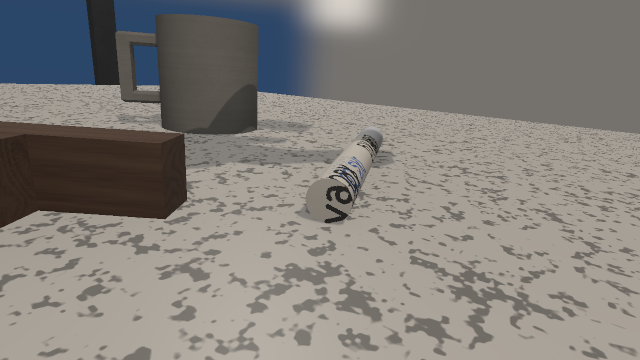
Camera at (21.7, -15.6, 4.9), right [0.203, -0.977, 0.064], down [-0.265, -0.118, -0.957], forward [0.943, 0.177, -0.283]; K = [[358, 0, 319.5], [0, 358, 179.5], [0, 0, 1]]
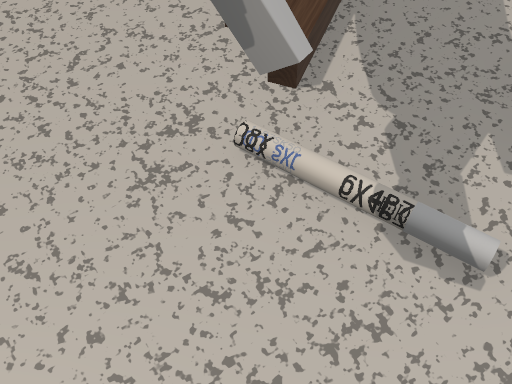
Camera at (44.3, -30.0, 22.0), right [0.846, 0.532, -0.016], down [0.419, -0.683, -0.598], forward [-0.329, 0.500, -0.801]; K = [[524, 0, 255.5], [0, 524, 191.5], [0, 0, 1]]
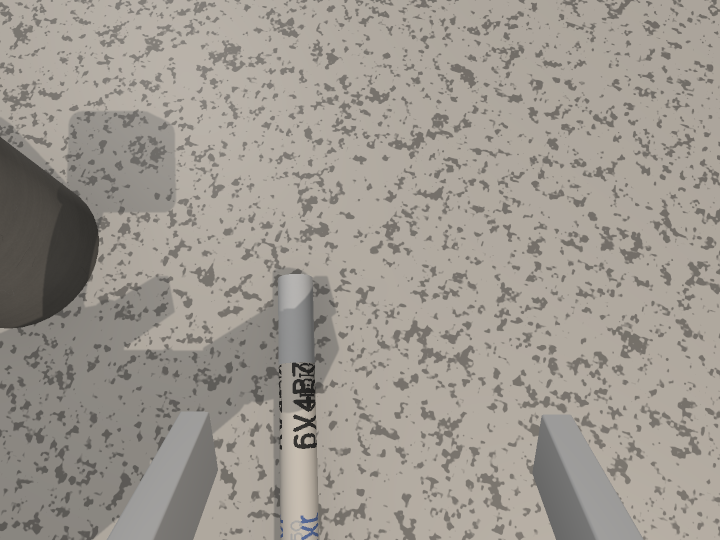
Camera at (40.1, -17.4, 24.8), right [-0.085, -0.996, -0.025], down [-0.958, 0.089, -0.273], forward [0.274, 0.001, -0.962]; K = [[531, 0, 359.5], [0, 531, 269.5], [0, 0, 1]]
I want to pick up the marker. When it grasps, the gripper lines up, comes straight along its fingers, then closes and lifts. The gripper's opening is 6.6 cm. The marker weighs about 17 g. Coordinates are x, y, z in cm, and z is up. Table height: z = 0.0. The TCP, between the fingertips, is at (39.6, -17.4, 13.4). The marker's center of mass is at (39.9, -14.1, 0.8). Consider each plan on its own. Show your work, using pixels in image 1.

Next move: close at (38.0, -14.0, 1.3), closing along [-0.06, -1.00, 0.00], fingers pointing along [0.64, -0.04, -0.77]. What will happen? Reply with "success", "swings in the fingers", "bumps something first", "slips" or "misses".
Open fingertips: (287, 149) and (426, 165)
Their height above the table: 1.3 cm
Way in: clear.
The fingers overlap it by 1.1 cm from their tips.
Width at the pads: 1.5 cm
Once gripped, the pads press on it head-on.
Weight: about 17 g
Center of mass: (357, 158)
The pads can hold that.
Answer: success

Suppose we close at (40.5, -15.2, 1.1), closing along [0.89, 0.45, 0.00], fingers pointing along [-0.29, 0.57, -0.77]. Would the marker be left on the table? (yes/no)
Open fingertips: (357, 141) and (410, 169)
Their height above the table: 1.1 cm
Way in: a finger hits the marker at (375, 133).
Answer: yes

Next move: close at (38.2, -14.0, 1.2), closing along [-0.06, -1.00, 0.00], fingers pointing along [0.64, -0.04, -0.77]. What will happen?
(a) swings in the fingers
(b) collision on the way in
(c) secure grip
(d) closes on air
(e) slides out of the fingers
Open fingertips: (287, 149) and (425, 165)
Their height above the table: 1.2 cm
Way in: clear.
The fingers overlap it by 1.2 cm from their tips.
Width at the pads: 1.5 cm
Once gripped, the pads press on it head-on.
Weight: about 17 g
Center of mass: (357, 158)
The pads can hold that.
Answer: c

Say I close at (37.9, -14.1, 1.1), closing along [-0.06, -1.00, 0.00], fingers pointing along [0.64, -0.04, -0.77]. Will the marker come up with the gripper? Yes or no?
Open fingertips: (287, 153) and (427, 170)
Their height above the table: 1.1 cm
Way in: clear.
The fingers overlap it by 1.3 cm from their tips.
Width at the pads: 1.5 cm
Once gripped, the pads press on it head-on.
Weight: about 17 g
Center of mass: (357, 158)
The pads can hold that.
Answer: Yes

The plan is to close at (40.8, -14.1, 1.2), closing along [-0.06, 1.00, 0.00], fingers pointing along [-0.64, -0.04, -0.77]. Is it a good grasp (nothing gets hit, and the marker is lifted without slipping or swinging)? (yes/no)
Open fingertips: (300, 142) and (423, 153)
Their height above the table: 1.2 cm
Way in: clear.
The fingers overlap it by 1.1 cm from their tips.
Width at the pads: 1.5 cm
Once gripped, the pads press on it about 5° from head-on.
Weight: about 17 g
Center of mass: (357, 158)
The pads can hold that.
Answer: yes
